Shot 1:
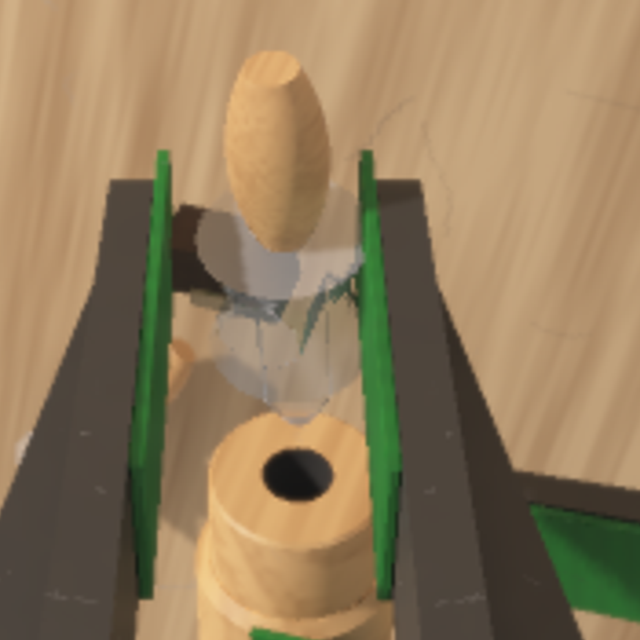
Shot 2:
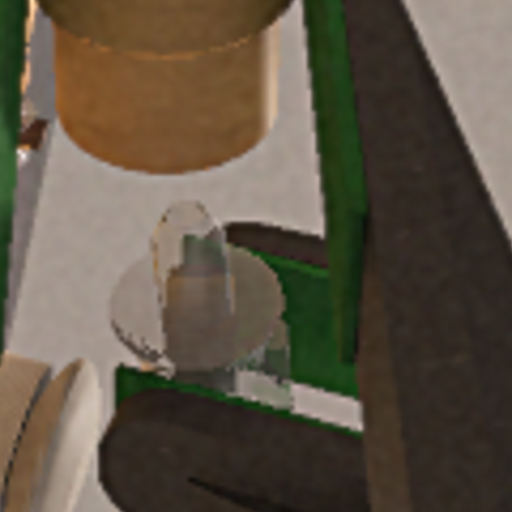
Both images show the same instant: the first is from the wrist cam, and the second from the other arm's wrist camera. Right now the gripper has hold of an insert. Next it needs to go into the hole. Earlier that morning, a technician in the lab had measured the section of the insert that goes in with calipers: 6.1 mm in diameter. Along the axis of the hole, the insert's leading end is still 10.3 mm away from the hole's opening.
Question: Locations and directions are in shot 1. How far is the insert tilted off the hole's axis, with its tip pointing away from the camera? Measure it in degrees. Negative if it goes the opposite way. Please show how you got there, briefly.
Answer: If it were straight, the insert would be seen about 43° from end-on
It's seen about 39° from end-on
Its back end leans 43 - 39 = 4° towards the camera, so its tip points away from the camera
=> 4

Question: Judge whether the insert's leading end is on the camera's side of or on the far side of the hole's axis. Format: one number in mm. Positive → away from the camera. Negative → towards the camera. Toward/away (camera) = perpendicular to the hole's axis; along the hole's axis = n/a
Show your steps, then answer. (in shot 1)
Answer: Shot 1: tip at (299, 411), hole at (297, 474)
Shot 2: tip at (185, 213), hole at (166, 107)
Let g be the gap along the axis, d the offset away from shot 1's camera, and s the offset to the right in shot 1
s ≈ 0.0 mm
In shot 1 it looks 5.6 mm out along the axis: 0.65 g + 0.76 d = 5.6
In shot 2 it looks 8.5 mm out along the axis: 0.79 g - 0.19 d + 0.58 s = 8.5
Solving: g = 10.4 mm, d = -1.5 mm
=> -1.5

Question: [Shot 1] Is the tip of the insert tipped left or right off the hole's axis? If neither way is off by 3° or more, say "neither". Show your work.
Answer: Tip at (299, 411)
30 mm back along its center line: (279, 168)
If it were straight, that would be at (303, 152)
The difference has a component of 24.3 px left
At about 12.6 px/mm, that's 24.3 / 12.6 = 1.9 mm
Its back end leans asin(1.9 / 30) = 4° that way, so its tip points right
=> Right
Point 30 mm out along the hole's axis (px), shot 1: (302, 238)
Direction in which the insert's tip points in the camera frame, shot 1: [0.08, 0.75, 0.66]
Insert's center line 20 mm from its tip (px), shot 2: (205, 385)
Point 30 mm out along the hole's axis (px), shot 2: (170, 386)
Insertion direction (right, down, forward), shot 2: [-0.02, -0.87, -0.49]
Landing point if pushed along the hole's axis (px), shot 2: (184, 110)
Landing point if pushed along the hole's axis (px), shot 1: (297, 486)
